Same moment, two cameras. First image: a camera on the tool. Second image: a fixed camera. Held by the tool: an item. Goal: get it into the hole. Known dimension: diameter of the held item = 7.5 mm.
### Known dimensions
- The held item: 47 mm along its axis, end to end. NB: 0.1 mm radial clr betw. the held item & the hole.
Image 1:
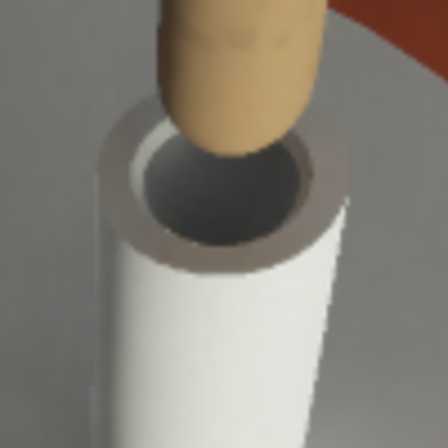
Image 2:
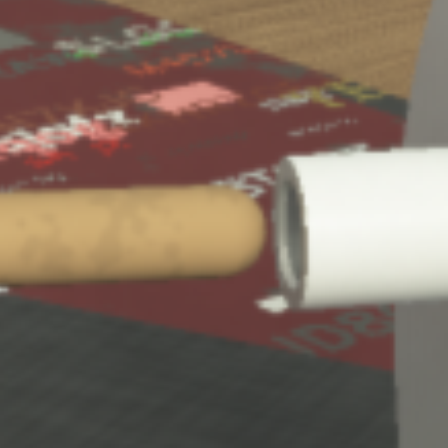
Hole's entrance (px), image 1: [221, 173]
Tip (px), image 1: [229, 131]
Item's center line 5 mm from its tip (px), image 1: [239, 40]
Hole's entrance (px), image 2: [289, 233]
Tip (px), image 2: [264, 229]
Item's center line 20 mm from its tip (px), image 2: [20, 239]
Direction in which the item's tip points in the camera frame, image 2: [0.98, 0.00, 0.21]
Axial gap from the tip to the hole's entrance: 2.0 mm
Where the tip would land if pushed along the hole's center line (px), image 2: [287, 228]
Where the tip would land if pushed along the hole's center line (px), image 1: [226, 163]
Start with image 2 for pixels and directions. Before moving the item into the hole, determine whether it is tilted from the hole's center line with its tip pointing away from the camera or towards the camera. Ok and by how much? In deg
Towards, 2°
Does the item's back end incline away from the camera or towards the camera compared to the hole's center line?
Away
